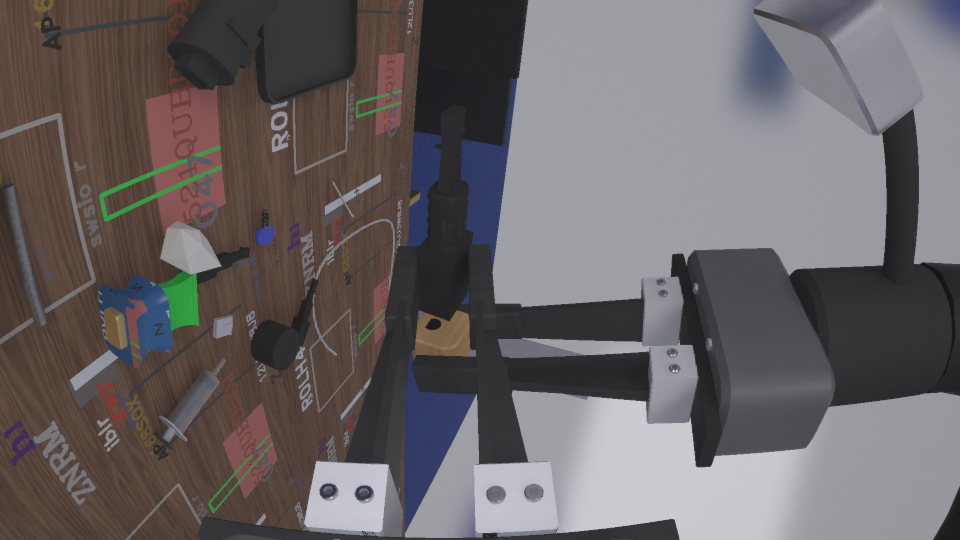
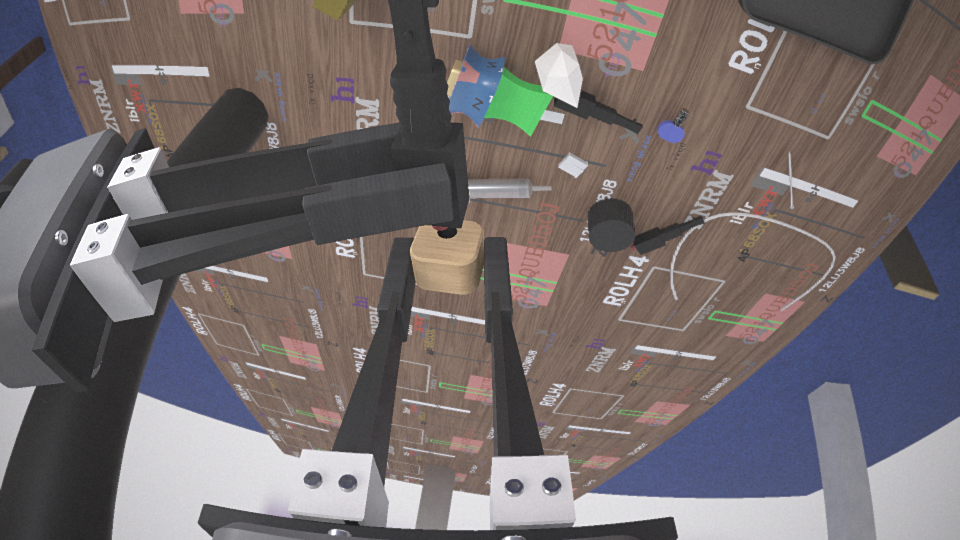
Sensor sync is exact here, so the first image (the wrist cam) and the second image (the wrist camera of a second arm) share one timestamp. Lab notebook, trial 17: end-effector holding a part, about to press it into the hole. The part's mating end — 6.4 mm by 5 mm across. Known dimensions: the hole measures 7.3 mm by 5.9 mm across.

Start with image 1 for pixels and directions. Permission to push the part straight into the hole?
No. Tilt the part's rear end 5 degrees to the left and 3 degrees further from the camera, pivoting on its leading end. Move the part 4.6 mm to the left and 2.9 mm further from the camera. Then guide it straight in.
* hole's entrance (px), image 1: (432, 324)
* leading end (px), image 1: (442, 313)
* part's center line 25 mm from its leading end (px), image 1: (445, 266)
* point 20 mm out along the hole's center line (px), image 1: (429, 288)
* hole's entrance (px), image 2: (447, 231)
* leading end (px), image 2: (440, 223)
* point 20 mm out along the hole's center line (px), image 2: (442, 187)
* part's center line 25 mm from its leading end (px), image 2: (432, 168)
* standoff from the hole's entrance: 8.6 mm
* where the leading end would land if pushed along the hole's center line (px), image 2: (443, 242)
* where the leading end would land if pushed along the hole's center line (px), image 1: (444, 328)

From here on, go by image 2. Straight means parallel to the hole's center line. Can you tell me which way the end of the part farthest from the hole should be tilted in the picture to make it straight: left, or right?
Right

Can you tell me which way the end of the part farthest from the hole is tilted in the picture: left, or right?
Left

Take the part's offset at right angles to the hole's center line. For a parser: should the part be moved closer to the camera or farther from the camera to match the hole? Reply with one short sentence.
It should be moved farther from the camera.
